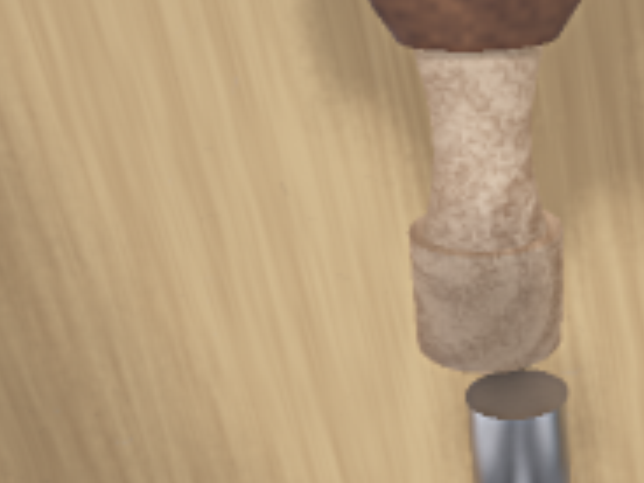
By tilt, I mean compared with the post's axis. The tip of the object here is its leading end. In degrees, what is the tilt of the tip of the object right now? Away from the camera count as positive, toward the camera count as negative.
+2°
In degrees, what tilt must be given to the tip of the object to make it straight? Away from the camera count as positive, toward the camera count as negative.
-2°
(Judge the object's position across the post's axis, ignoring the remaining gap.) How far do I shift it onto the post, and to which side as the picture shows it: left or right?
2.3 mm to the right
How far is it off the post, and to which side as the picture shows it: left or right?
2.3 mm to the left
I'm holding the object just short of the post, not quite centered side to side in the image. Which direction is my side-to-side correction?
Rightward.
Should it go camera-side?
Yes.
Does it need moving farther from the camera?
No.
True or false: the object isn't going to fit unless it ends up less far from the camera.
True
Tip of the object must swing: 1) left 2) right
2
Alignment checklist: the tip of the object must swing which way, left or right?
right
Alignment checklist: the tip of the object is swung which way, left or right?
left
